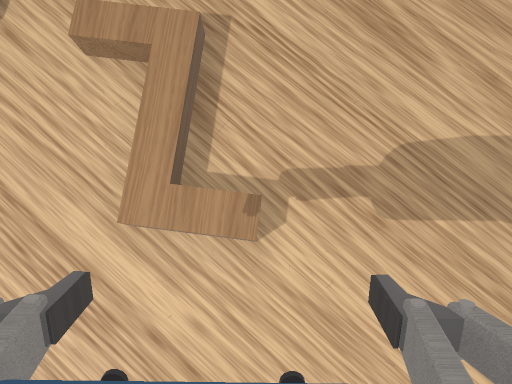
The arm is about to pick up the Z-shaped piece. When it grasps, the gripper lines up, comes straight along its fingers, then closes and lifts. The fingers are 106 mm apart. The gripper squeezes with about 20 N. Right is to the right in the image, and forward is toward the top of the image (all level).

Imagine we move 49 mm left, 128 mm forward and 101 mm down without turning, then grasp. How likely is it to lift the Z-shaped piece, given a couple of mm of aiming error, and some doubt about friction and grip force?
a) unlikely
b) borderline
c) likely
c

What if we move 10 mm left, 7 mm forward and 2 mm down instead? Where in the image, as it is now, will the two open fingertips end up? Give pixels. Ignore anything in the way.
(70, 266) and (342, 269)

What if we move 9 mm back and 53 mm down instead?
(138, 293) and (337, 295)

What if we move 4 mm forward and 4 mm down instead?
(98, 273) and (365, 276)
